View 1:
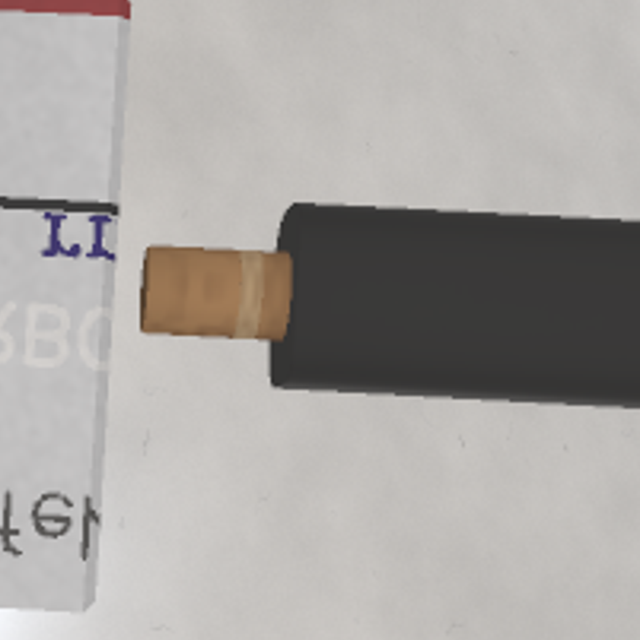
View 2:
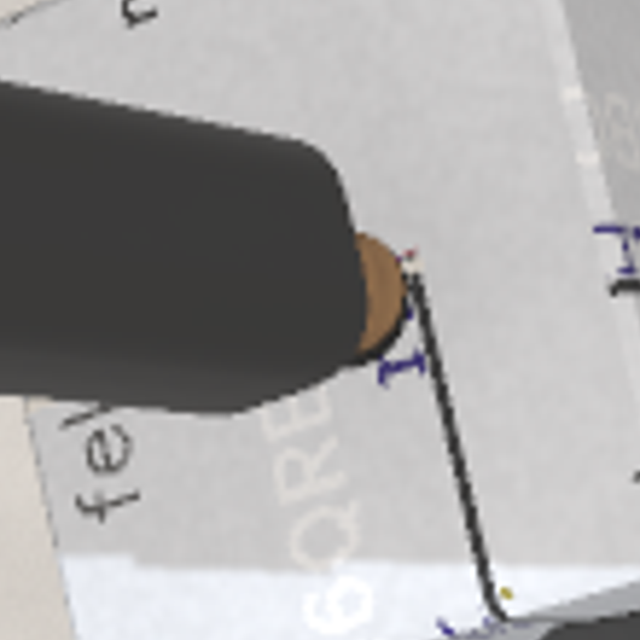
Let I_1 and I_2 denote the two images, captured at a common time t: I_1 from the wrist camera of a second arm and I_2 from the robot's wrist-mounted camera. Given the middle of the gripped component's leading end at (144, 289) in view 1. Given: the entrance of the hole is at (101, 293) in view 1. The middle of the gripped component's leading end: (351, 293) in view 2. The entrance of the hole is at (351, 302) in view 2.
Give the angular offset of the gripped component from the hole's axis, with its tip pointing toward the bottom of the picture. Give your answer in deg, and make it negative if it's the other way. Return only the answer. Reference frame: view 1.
0
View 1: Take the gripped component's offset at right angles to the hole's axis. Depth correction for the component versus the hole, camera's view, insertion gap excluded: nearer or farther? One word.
farther
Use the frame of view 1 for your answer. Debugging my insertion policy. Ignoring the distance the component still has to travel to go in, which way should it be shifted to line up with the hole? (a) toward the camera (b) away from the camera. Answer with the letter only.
b
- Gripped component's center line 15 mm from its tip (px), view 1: (410, 303)
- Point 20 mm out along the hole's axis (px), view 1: (453, 312)
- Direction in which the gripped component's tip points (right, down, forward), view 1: [-1.00, -0.06, 0.04]
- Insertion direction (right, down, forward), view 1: [-1.00, -0.06, 0.04]
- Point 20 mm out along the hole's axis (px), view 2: (82, 263)
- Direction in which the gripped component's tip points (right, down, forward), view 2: [0.67, 0.01, 0.74]
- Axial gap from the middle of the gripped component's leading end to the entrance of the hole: 2.3 mm
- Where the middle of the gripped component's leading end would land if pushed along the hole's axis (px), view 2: (380, 297)
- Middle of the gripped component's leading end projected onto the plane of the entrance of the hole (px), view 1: (102, 287)
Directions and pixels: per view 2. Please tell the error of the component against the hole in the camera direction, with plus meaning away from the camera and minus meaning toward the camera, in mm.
-1.3 mm
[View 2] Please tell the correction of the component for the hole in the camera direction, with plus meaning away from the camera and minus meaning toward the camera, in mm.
+1.3 mm
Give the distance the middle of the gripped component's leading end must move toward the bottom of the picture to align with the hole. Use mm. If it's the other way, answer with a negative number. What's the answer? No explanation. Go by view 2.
0.4
